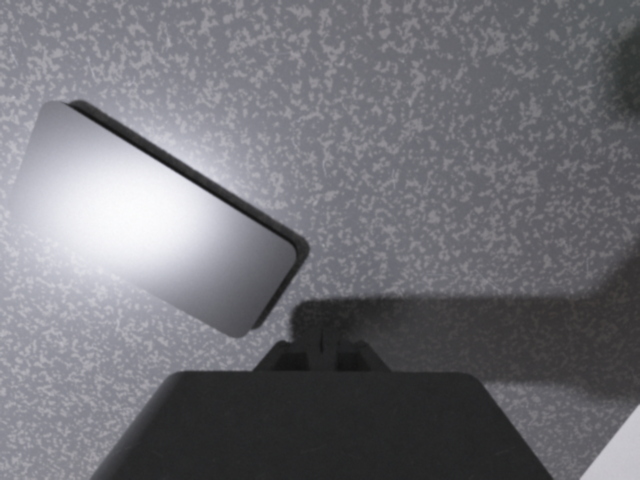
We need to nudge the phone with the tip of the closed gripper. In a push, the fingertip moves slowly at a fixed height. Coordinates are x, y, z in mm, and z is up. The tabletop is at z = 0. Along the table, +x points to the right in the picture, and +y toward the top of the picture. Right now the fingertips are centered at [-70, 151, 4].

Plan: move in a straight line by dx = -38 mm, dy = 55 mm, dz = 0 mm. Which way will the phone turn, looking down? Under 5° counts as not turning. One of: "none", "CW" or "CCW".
CCW

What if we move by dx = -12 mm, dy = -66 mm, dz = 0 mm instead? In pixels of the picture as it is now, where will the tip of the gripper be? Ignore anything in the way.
[303, 432]

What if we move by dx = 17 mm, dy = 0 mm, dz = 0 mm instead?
[350, 344]
